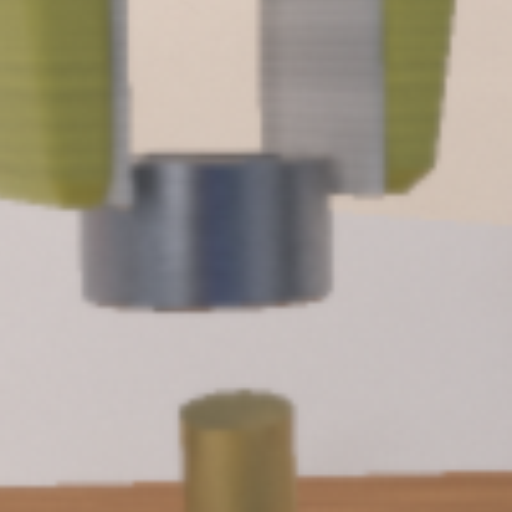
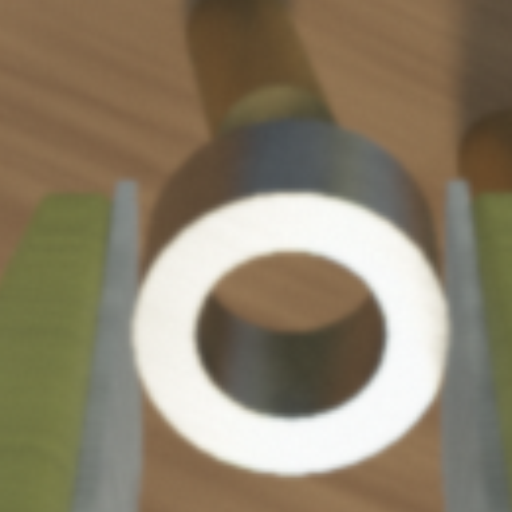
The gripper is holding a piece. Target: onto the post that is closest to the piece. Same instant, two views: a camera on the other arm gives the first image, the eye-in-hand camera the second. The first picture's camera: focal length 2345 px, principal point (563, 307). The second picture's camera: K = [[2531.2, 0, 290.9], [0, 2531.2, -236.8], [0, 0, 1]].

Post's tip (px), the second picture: (279, 148)
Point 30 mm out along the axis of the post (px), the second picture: (341, 327)
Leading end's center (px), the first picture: (208, 297)

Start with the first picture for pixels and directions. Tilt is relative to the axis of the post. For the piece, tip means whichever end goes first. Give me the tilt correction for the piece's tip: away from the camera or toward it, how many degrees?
Away from the camera, 12°

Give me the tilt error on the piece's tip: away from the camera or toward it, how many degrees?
Toward the camera, 12°
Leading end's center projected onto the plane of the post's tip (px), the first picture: (213, 393)
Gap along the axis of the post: 6.9 mm
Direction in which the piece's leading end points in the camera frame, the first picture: [0.01, 0.99, 0.12]
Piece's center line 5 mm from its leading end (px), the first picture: (206, 224)
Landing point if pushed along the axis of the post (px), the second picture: (279, 211)
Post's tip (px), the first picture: (236, 410)
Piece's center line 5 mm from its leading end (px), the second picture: (291, 293)
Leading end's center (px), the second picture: (291, 248)

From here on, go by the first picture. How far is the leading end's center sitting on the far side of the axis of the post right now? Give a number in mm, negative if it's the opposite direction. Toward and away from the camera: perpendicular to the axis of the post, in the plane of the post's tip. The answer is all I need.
3.6
